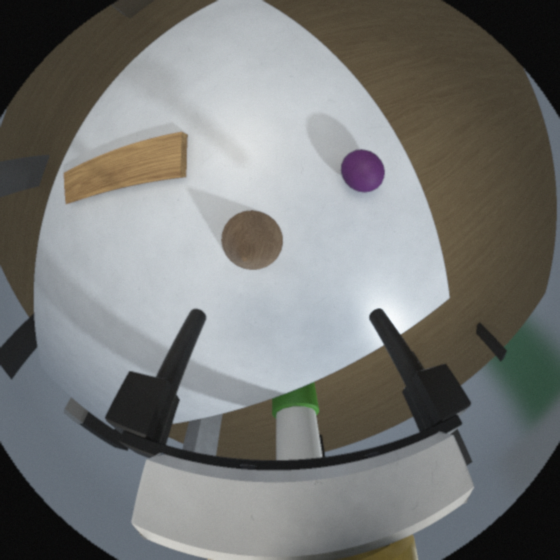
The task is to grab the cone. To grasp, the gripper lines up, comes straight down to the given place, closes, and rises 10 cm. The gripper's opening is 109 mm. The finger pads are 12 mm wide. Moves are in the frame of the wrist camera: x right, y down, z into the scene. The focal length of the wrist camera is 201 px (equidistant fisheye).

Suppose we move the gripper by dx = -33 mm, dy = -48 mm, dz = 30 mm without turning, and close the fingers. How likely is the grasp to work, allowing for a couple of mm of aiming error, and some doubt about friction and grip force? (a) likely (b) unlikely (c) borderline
c

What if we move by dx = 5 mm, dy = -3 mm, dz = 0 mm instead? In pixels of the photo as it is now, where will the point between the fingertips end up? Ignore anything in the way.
[298, 312]

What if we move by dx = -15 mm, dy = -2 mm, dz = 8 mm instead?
[267, 312]
